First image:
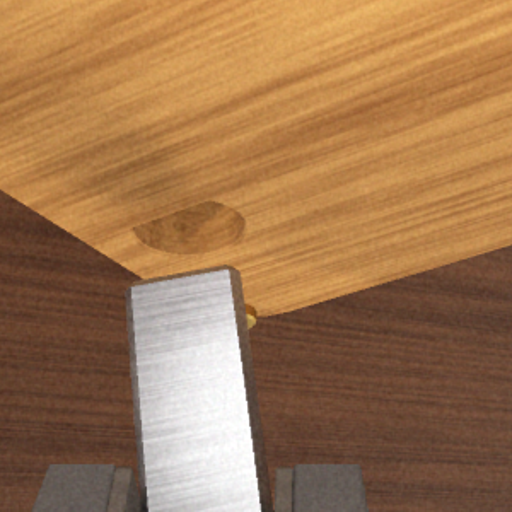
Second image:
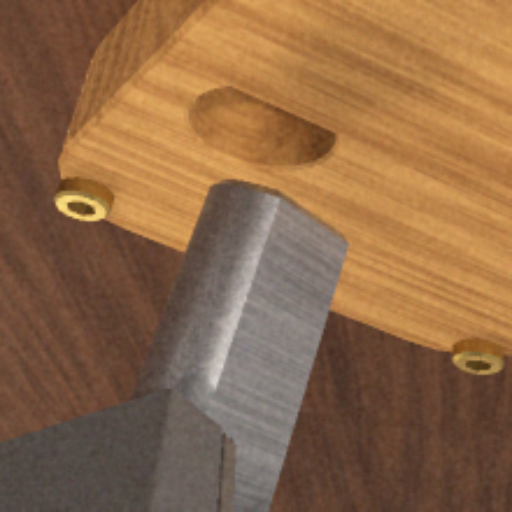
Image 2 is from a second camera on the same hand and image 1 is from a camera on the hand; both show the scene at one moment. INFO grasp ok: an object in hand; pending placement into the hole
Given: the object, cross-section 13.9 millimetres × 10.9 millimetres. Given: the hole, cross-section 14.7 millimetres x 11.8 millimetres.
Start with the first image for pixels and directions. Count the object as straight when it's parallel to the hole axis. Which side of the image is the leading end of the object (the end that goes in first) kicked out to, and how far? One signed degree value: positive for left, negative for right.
9°

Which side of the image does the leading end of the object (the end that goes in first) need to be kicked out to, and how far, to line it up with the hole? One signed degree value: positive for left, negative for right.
-9°

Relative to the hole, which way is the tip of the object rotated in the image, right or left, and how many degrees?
Left, 9 degrees

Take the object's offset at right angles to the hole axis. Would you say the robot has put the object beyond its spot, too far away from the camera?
No

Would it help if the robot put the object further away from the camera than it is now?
Yes

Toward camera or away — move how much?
4.1 mm away from the camera.

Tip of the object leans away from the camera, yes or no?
No

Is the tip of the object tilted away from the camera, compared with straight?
No
